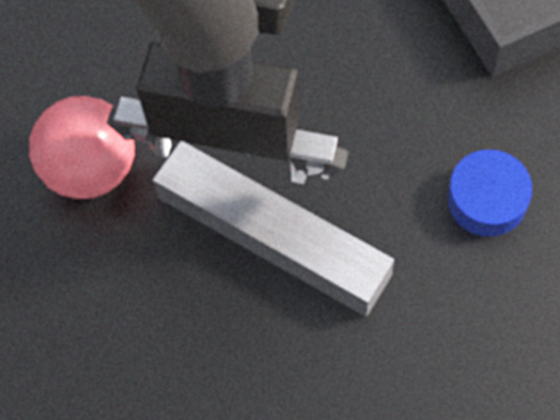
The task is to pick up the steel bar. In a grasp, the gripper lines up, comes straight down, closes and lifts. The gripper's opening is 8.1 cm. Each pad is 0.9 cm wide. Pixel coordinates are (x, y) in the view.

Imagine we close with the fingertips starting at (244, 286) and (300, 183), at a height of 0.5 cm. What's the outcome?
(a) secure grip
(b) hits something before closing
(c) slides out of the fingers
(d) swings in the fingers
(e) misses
a
